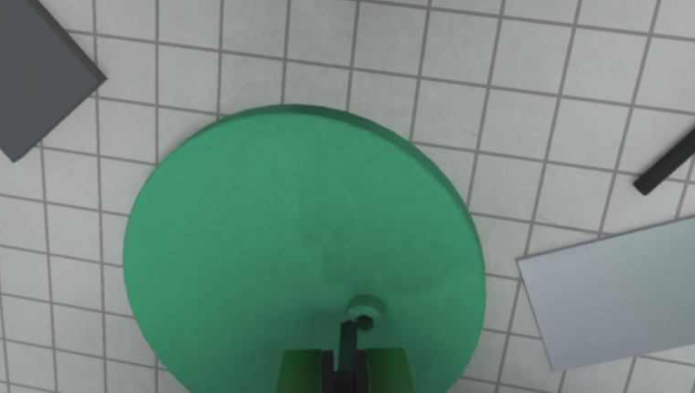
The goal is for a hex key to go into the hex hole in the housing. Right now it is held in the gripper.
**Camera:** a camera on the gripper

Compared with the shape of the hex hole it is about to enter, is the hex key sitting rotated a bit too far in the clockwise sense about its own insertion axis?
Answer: Yes

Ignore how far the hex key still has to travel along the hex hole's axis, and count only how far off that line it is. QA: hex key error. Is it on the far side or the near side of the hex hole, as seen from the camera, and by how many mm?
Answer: Near side, 2.4 mm

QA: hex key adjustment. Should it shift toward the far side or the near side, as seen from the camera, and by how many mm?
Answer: Far side, 2.4 mm

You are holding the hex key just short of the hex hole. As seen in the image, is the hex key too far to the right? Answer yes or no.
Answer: No

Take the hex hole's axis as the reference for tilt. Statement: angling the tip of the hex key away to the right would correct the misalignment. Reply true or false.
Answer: true

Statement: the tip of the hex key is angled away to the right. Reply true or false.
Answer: false

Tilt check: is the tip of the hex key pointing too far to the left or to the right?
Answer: left
